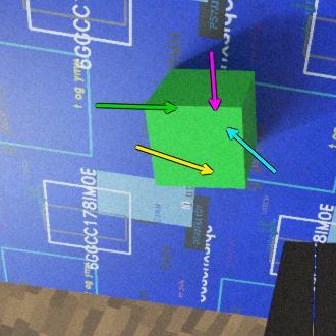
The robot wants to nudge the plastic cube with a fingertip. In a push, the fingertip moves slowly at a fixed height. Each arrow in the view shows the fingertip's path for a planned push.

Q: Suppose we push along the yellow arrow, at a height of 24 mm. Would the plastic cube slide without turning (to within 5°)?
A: No
